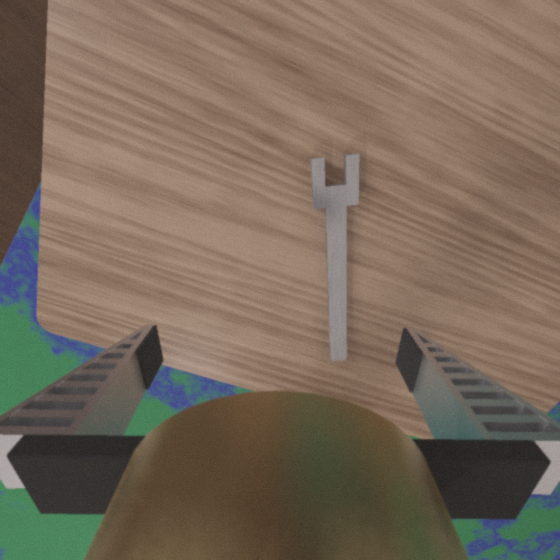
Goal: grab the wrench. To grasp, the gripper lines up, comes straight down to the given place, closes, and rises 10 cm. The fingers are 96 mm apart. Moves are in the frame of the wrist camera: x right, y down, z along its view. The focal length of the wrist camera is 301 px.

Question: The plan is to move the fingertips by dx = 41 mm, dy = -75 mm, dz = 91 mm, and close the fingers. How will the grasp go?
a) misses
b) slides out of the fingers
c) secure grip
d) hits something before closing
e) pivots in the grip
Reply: c

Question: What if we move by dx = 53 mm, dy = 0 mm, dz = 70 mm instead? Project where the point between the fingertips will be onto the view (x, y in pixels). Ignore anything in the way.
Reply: [362, 320]

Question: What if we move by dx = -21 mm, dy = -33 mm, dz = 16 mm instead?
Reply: [234, 265]

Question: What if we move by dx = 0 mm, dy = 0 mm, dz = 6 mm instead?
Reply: [279, 341]

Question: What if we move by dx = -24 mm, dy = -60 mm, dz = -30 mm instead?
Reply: [201, 167]

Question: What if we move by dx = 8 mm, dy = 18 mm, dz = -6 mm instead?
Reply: [300, 393]

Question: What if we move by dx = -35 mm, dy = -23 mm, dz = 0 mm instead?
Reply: [191, 288]

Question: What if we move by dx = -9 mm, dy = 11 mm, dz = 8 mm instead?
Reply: [258, 365]

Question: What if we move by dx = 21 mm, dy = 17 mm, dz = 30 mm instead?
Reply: [322, 365]
